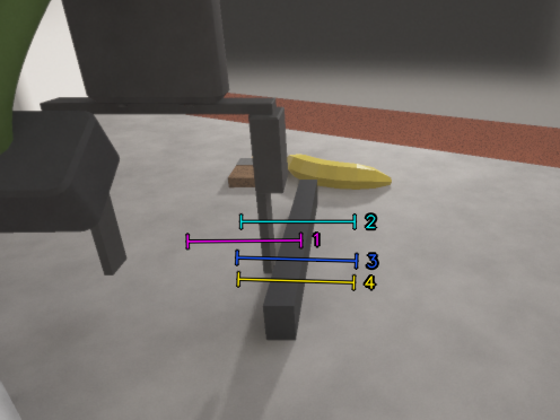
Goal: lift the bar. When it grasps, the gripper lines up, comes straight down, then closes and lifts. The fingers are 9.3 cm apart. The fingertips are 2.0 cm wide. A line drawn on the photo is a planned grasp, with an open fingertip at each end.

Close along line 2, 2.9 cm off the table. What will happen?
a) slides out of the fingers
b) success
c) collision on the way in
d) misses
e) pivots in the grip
d
